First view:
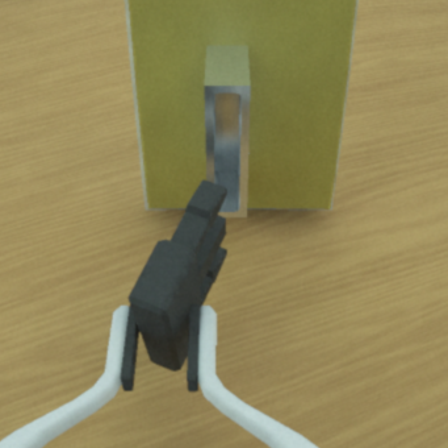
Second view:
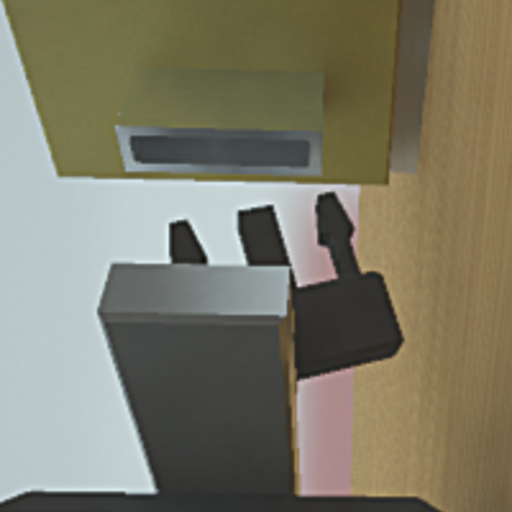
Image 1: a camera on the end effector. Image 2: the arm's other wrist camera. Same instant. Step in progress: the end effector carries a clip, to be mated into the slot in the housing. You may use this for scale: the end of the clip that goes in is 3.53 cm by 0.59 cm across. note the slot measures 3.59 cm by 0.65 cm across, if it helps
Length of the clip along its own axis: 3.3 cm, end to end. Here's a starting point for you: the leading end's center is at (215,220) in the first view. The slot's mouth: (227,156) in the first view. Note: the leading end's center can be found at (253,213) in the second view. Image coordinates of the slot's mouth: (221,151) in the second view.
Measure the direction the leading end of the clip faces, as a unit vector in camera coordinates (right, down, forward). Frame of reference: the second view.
[-0.29, -0.92, 0.26]
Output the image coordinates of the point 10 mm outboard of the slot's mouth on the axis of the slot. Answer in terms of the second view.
(215,182)
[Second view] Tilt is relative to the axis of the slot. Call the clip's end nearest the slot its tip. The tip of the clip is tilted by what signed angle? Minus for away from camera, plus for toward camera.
+20°
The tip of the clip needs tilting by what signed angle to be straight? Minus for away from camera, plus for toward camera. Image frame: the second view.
-20°
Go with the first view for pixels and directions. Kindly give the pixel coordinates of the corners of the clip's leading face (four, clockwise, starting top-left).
(202,178), (226,187), (227,255), (206,247)
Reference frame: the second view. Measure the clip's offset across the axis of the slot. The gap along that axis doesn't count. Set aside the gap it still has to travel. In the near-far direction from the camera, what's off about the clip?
It's too far from the camera.
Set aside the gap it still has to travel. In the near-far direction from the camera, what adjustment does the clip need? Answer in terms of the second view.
Move it nearer the camera.
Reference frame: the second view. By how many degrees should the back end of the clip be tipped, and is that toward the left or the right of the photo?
22°, toward the left.
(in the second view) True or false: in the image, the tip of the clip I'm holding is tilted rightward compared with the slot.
False
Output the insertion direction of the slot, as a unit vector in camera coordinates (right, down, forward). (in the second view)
[0.00, -0.76, 0.65]
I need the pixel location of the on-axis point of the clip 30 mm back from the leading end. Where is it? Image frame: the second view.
(296,359)
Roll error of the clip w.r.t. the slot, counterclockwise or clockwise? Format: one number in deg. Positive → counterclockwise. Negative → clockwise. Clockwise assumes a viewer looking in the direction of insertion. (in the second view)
-4
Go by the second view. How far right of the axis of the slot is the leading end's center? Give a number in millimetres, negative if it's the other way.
8
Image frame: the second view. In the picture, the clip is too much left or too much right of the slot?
Too much right
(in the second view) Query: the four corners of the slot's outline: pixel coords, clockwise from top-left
(127,135), (310,140), (311,167), (133,163)
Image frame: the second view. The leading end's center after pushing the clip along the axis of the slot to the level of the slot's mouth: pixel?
(260,164)
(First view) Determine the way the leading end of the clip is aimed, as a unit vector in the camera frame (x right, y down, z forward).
[0.39, -0.86, 0.33]
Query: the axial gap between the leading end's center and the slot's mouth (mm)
16 mm
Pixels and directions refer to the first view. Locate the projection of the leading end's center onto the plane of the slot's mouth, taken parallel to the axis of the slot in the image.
(216,180)
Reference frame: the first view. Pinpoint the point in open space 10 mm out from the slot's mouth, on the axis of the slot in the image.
(227,180)
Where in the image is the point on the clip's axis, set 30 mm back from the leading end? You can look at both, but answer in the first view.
(161,329)
